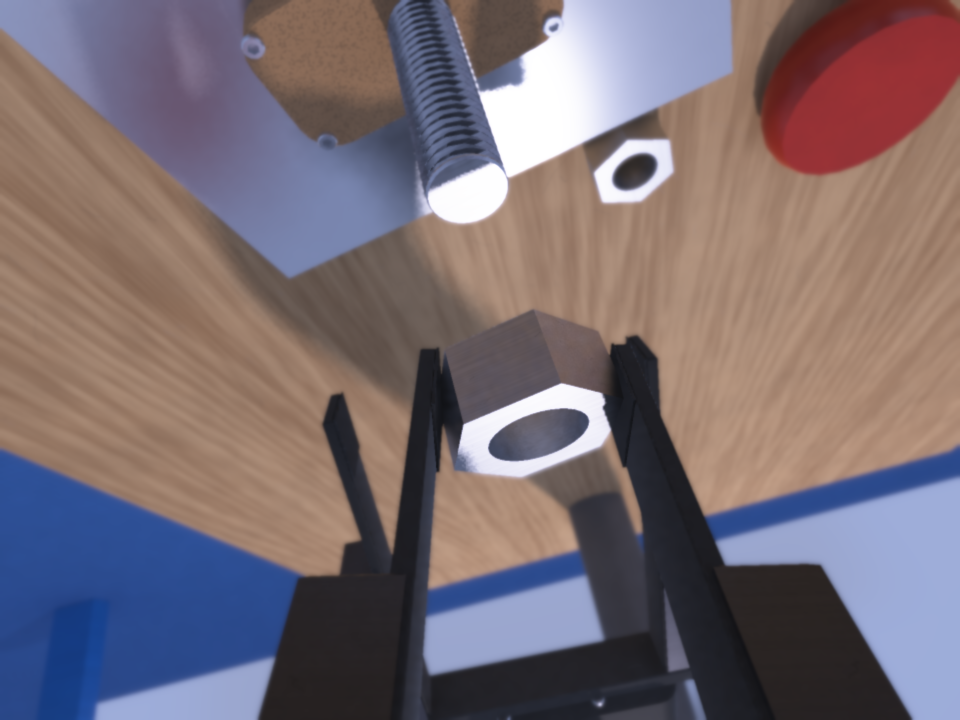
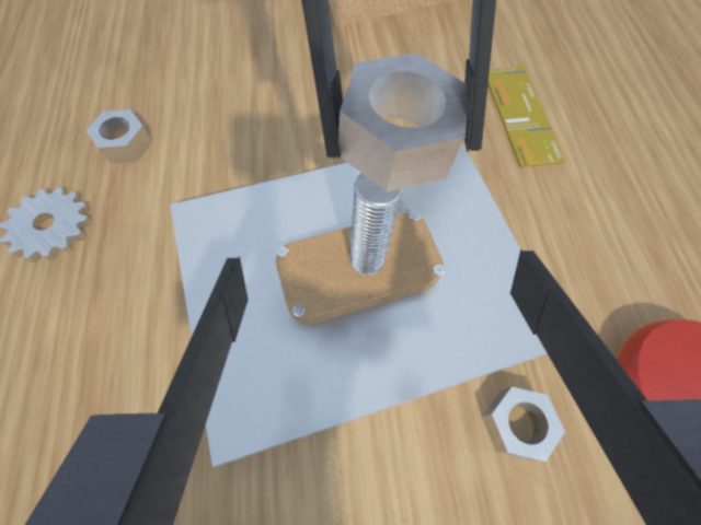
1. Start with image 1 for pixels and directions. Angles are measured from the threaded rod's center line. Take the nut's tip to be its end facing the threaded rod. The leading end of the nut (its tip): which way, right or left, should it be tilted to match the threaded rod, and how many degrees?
Right, 2°
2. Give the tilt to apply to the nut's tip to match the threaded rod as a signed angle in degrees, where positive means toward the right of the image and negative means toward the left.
+2°
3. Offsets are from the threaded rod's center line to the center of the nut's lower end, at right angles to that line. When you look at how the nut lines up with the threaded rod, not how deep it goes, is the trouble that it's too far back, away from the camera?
Yes
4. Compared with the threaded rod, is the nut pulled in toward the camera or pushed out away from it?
Pushed out
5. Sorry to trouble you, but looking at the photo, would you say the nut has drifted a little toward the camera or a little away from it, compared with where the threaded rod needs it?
away
